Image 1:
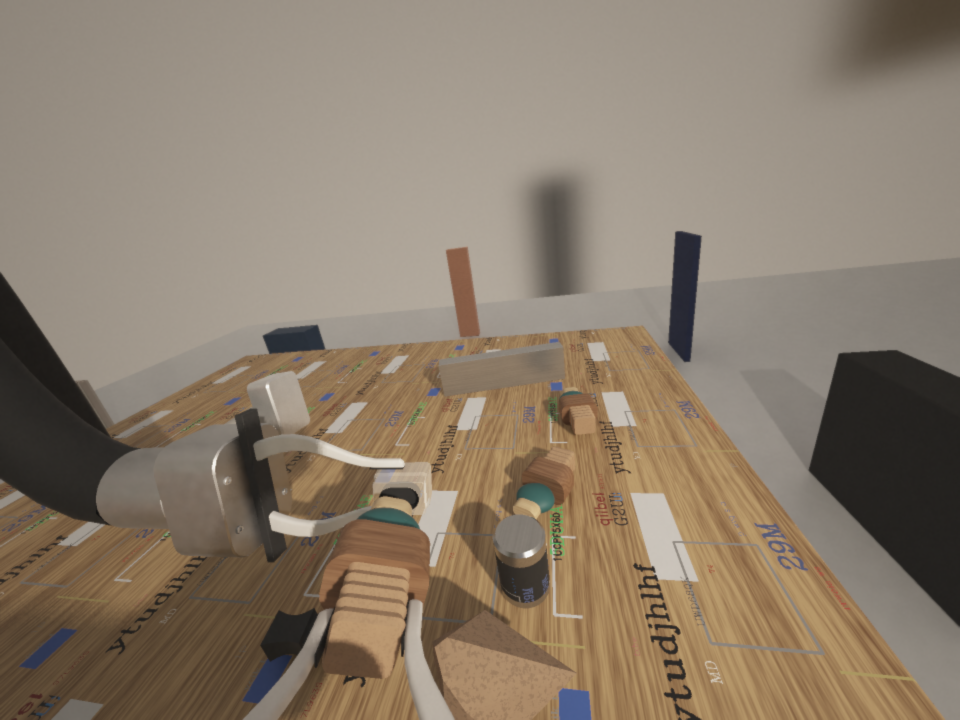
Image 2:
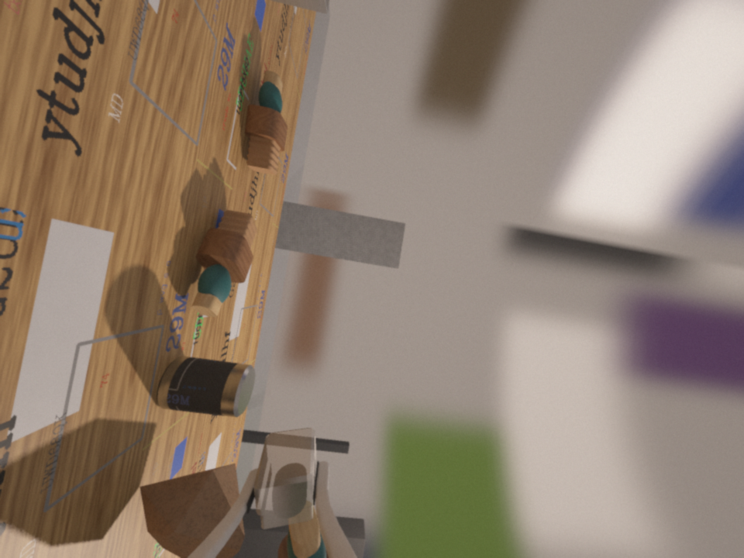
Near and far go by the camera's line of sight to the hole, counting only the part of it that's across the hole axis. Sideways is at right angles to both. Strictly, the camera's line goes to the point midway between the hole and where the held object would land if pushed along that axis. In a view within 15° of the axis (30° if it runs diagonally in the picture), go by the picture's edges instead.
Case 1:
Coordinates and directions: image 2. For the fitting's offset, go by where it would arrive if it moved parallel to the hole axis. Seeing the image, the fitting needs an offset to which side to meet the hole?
The left
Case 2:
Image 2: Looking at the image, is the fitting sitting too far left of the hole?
No
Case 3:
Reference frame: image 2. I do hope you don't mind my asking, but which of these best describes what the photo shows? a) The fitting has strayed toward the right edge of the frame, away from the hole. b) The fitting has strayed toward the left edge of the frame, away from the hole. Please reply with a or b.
a
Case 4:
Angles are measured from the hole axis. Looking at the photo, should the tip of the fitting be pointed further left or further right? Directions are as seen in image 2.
It should be pointed further right.
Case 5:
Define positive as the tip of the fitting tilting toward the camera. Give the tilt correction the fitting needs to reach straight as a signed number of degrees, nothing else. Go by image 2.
-6
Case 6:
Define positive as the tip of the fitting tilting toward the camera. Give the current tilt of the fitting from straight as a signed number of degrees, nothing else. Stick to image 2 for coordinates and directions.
6
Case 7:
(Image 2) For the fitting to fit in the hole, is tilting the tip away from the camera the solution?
Yes
